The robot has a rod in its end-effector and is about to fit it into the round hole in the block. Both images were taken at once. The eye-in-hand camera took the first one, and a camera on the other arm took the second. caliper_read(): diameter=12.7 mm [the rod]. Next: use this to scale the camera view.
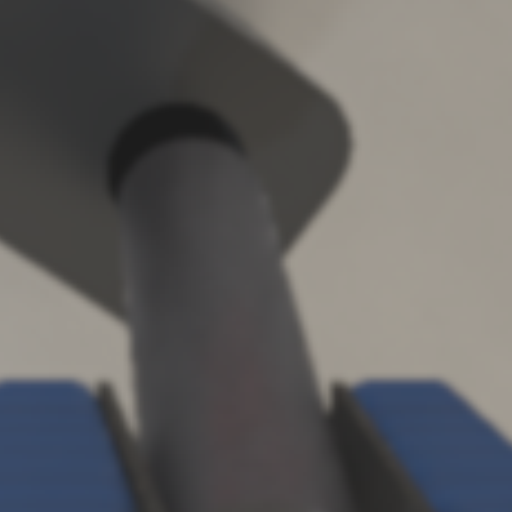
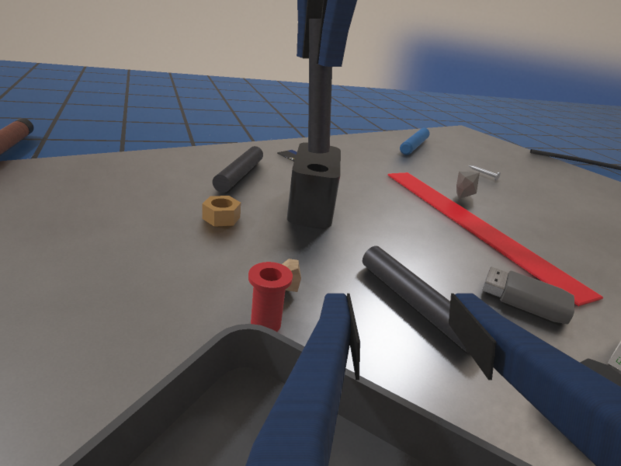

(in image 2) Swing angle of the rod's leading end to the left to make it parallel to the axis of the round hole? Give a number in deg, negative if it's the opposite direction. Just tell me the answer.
7
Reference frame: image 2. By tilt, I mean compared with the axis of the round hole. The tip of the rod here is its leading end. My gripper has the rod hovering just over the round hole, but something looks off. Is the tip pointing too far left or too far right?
Too far right.
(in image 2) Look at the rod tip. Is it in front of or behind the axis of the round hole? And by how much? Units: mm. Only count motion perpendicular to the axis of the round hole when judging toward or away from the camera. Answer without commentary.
behind, 0.1 mm
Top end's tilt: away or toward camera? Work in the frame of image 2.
away
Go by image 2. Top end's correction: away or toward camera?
toward
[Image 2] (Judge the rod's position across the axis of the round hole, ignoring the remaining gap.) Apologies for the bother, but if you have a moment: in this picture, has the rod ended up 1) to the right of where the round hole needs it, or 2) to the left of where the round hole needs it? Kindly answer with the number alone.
2
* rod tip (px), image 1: [192, 208]
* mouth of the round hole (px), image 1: [176, 170]
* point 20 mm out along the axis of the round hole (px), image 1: [221, 232]
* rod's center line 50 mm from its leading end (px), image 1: [237, 460]
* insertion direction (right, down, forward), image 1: [0.00, -0.21, 0.98]
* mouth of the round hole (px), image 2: [317, 167]
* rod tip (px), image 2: [318, 150]
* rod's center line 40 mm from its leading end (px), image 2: [320, 77]
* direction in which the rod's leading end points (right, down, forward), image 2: [-0.02, 0.91, 0.42]
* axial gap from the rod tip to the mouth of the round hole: 10.5 mm
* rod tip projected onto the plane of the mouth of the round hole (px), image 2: [316, 167]
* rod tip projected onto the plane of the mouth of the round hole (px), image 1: [170, 177]
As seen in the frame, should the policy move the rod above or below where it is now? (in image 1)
Above
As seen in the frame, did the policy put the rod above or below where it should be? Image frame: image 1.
Below
